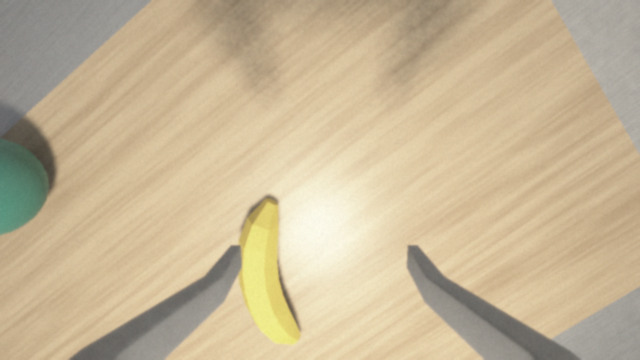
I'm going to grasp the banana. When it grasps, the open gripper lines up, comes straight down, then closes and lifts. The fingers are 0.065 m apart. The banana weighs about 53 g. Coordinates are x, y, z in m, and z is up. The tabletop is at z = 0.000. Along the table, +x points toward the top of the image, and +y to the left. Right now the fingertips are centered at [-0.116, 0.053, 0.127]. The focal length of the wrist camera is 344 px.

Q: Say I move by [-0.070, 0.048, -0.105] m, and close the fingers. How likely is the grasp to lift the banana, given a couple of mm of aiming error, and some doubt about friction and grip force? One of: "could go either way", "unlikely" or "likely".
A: could go either way

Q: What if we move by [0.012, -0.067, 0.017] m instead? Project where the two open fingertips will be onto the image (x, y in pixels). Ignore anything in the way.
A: [427, 246] and [622, 247]

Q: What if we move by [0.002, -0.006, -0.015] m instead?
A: [262, 238] and [412, 238]
